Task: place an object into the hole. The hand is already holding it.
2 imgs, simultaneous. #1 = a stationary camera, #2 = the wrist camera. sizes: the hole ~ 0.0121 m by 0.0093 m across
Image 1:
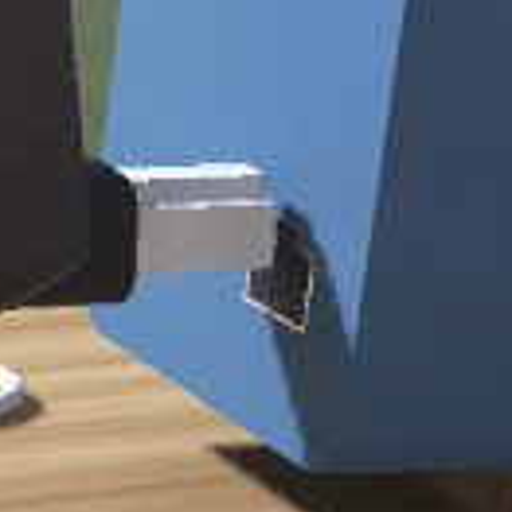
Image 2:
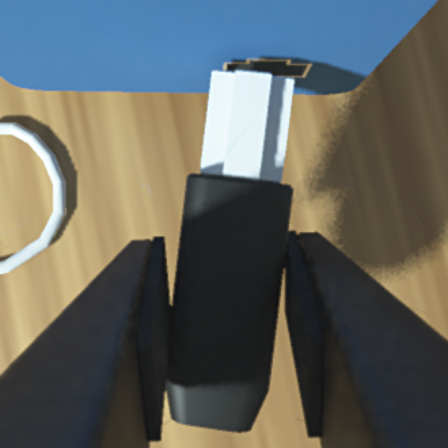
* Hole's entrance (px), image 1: (279, 278)
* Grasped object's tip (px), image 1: (254, 222)
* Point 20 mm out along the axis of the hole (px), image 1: (99, 275)
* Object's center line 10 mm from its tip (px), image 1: (160, 226)
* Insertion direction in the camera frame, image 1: [0.90, 0.01, 0.44]
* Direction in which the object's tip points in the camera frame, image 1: [0.94, -0.05, 0.33]
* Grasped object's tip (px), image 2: (252, 77)
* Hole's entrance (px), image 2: (265, 69)
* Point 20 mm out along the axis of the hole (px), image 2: (263, 199)
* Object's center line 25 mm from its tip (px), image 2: (231, 246)
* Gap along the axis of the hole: 2.4 mm
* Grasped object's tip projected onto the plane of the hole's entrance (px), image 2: (252, 60)
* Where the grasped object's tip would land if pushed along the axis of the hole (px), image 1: (275, 222)

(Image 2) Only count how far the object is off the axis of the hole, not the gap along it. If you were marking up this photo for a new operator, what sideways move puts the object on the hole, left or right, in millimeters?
Right, 2.0 mm

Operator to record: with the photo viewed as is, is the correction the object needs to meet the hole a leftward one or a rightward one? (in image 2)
Rightward

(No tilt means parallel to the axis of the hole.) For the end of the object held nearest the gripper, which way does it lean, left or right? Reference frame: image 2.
left

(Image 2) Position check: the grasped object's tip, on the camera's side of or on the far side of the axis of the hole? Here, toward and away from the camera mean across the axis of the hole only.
Camera's side

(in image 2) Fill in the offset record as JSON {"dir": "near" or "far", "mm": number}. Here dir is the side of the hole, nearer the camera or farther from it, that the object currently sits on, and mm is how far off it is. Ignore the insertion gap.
{"dir": "near", "mm": 5.3}

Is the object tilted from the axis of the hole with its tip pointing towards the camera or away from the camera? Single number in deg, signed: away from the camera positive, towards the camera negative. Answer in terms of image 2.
-5

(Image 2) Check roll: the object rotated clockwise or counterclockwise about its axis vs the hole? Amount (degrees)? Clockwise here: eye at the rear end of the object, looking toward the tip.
1° counterclockwise

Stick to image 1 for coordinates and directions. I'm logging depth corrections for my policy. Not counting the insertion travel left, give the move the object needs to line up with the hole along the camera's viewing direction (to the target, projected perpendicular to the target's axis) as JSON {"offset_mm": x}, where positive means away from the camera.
{"offset_mm": -0.9}

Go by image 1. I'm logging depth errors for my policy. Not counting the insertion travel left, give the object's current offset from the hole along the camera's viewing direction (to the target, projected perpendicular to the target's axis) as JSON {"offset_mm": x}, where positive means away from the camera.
{"offset_mm": 0.9}

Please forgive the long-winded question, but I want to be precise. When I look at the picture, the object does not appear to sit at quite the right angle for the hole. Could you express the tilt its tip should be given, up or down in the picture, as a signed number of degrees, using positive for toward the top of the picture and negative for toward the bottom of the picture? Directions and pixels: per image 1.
-4°

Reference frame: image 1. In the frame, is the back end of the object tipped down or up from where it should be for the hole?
down

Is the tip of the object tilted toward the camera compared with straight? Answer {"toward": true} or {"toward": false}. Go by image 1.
{"toward": true}

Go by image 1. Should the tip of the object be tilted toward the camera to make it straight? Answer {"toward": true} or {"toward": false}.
{"toward": false}
